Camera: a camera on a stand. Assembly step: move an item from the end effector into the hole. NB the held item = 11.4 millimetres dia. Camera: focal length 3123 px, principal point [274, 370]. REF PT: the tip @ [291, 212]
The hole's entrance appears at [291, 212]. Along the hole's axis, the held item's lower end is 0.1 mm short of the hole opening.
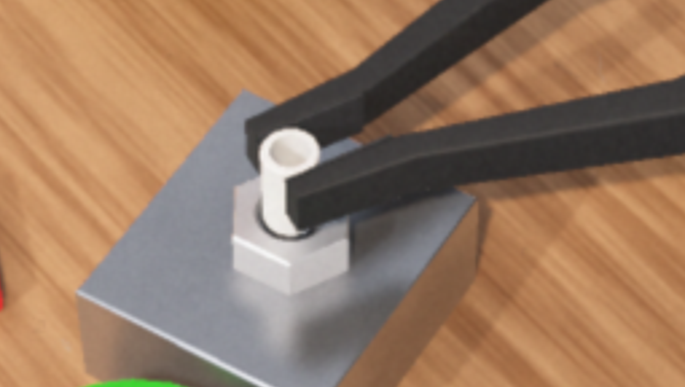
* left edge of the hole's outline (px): [259, 213]

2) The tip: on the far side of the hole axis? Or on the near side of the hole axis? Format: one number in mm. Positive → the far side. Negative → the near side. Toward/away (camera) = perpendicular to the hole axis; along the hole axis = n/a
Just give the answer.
-0.1
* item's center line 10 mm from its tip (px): [291, 180]
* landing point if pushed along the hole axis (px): [292, 213]
